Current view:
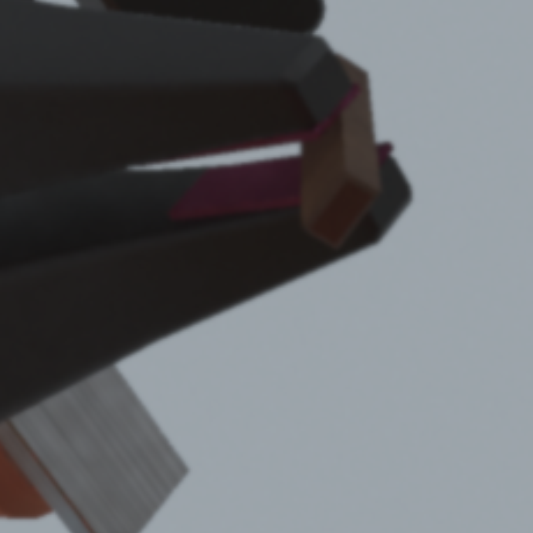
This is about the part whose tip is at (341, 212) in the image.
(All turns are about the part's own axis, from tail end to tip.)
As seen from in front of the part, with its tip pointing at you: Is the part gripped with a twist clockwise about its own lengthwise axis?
No

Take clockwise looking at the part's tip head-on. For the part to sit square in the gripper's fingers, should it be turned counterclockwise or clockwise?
Clockwise

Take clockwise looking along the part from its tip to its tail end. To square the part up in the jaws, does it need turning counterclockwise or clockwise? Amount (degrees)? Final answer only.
27° clockwise
